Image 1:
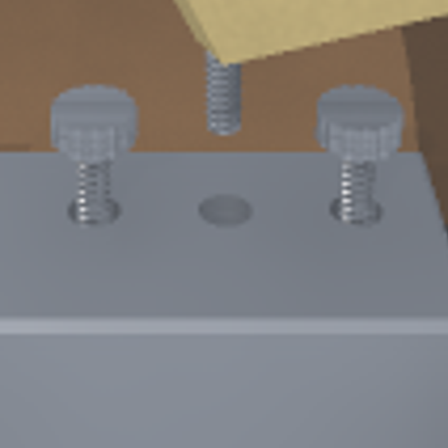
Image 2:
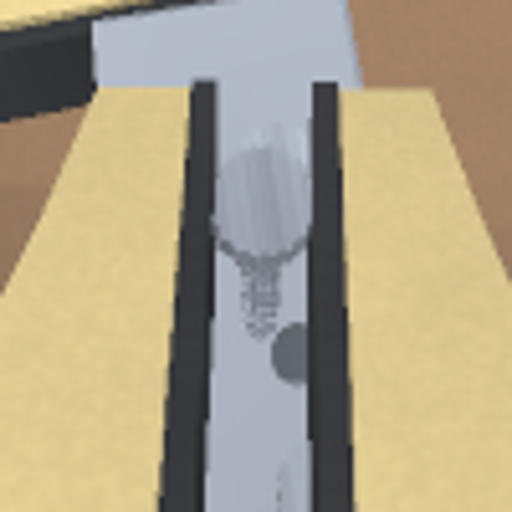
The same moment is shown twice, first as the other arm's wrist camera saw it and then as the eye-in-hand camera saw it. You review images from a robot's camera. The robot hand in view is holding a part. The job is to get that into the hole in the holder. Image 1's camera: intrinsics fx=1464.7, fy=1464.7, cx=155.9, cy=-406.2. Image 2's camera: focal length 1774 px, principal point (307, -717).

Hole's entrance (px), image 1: (225, 210)
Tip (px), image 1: (223, 126)
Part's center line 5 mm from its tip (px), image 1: (223, 69)
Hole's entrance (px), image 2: (298, 354)
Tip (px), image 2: (261, 319)
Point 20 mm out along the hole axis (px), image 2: (304, 273)
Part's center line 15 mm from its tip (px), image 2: (262, 252)
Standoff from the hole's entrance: 10 mm
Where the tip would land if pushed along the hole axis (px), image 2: (260, 356)
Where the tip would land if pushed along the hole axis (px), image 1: (222, 232)
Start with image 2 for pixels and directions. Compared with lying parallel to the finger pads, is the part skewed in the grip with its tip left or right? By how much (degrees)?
0 deg
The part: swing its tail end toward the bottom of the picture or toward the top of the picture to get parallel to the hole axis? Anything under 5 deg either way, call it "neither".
neither
